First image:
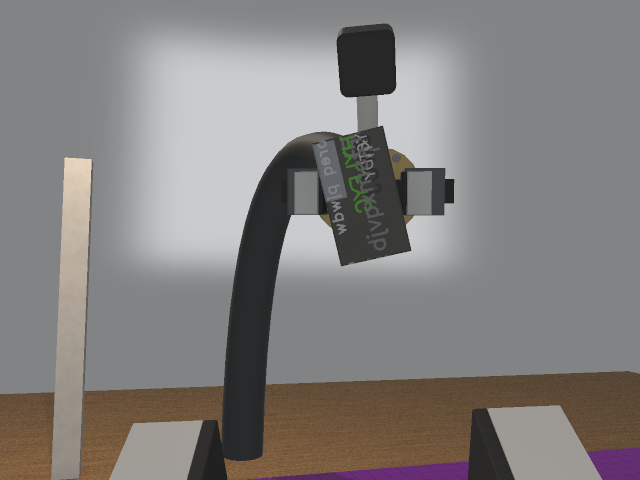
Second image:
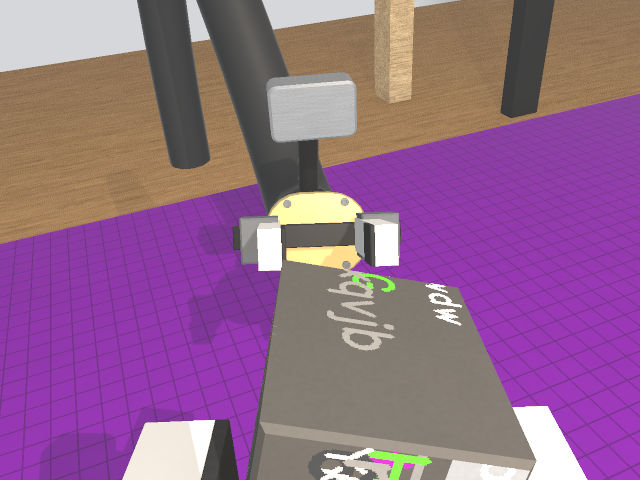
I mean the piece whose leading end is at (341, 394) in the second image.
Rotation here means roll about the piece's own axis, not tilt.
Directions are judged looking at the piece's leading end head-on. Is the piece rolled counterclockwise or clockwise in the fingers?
counterclockwise
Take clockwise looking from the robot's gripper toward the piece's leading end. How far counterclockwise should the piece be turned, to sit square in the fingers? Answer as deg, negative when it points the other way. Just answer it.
13.5
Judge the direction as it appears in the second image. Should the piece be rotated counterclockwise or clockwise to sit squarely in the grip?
counterclockwise
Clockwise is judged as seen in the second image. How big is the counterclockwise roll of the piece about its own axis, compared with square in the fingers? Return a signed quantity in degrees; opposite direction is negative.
-13.5
